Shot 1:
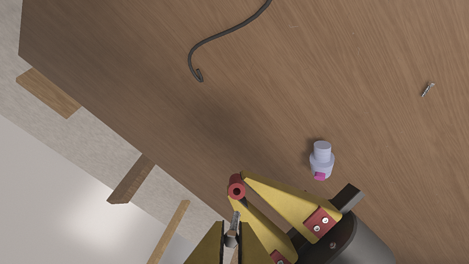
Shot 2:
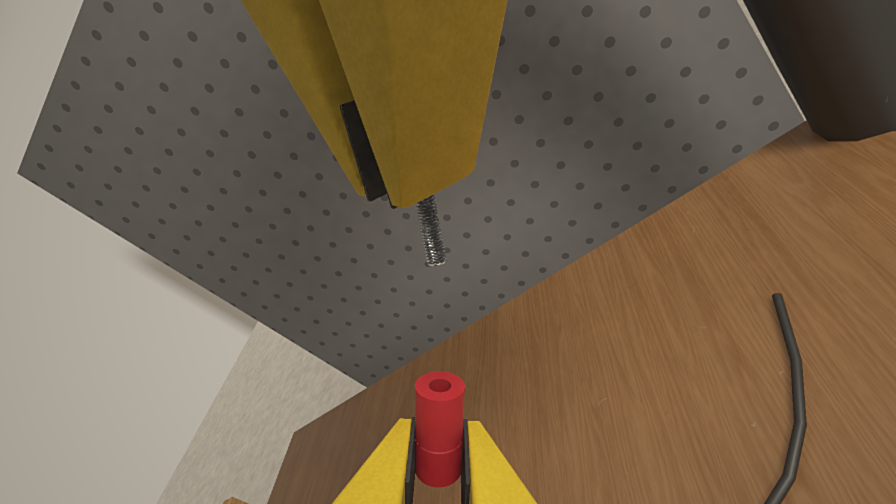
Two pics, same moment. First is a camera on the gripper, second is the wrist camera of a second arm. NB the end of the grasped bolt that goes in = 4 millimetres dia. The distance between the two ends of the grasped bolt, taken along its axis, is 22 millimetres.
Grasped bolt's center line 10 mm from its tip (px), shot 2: [428, 215]
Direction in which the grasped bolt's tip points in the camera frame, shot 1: [0.15, -0.23, 0.96]

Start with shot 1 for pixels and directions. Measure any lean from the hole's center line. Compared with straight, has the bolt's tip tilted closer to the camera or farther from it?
Closer to the camera.
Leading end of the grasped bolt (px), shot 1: [237, 213]
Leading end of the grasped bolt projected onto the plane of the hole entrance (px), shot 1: [236, 193]
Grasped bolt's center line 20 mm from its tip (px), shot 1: [231, 239]
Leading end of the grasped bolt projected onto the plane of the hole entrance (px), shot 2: [435, 387]
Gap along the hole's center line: 30 mm
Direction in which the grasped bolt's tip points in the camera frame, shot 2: [0.17, 0.94, 0.30]
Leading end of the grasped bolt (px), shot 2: [437, 262]

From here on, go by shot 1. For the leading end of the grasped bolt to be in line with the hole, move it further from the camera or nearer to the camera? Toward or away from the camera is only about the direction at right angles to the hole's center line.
Nearer

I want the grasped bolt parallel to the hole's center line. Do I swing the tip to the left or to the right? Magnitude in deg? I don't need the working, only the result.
Left, 8°
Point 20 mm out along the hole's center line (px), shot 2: [441, 304]
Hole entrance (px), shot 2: [439, 385]
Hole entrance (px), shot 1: [236, 191]
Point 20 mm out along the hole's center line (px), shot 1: [236, 203]
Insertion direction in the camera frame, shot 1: [0.02, -0.10, 0.99]
